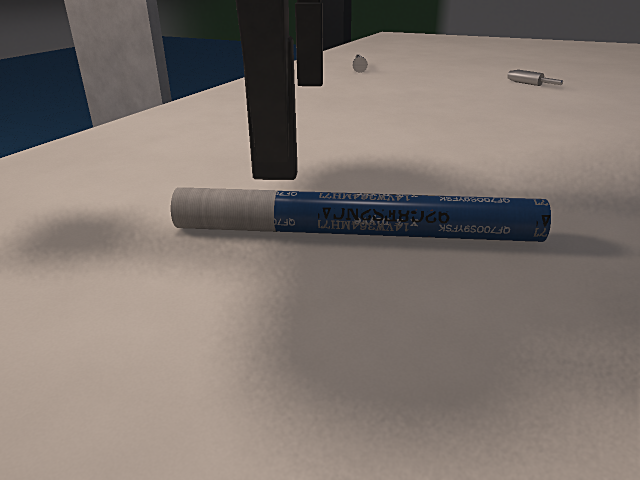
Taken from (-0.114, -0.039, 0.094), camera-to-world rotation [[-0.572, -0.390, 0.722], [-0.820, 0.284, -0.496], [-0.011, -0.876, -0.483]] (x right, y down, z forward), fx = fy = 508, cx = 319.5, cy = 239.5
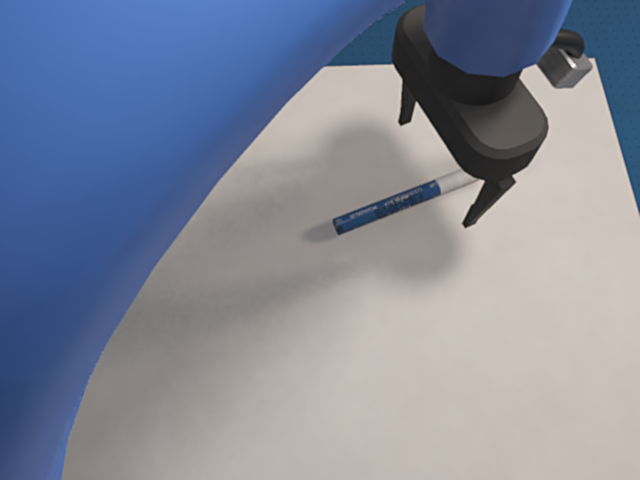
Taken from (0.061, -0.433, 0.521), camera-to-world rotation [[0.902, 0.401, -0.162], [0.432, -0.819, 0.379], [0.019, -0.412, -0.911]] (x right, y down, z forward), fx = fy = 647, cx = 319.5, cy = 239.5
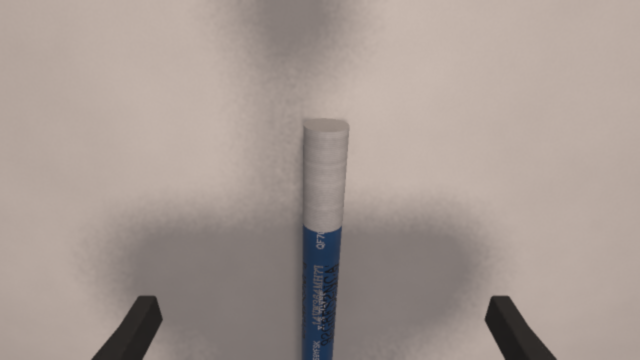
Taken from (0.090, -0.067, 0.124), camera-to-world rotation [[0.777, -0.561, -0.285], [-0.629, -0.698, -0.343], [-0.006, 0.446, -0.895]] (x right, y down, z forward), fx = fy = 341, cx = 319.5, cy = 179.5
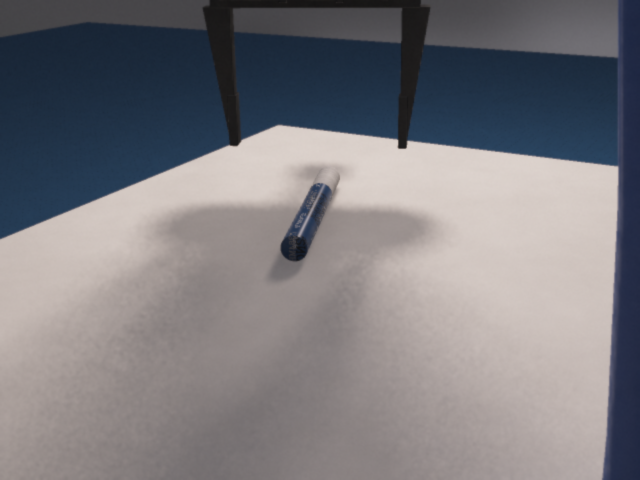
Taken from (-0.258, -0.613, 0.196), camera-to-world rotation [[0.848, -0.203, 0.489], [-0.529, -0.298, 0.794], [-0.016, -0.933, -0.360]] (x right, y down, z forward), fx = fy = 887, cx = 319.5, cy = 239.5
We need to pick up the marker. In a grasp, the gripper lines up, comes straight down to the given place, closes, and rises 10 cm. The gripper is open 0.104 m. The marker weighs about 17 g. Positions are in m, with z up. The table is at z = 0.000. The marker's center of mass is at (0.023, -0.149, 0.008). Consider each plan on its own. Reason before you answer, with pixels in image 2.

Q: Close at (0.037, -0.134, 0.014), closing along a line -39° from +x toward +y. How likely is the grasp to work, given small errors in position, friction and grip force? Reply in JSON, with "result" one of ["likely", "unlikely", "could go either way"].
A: Open fingertips: (401, 143) and (458, 236)
Their height above the table: 0.014 m
Way in: clear.
The fingers overlap it by 0.002 m from their tips.
They meet a corner or a slope.
That's too steep for friction to hold.
Answer: {"result": "unlikely"}

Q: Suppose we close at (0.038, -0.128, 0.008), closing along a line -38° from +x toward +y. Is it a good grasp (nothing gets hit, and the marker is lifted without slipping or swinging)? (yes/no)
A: Open fingertips: (403, 143) and (462, 234)
Their height above the table: 0.008 m
Way in: clear.
The fingers overlap it by 0.009 m from their tips.
Width at the pads: 0.015 m
Once gripped, the pads press on it head-on.
Weight: about 17 g
Center of mass: (407, 199), 0.028 m horizontally from the middle of where it's gripped
The pads can hold that.
Answer: yes
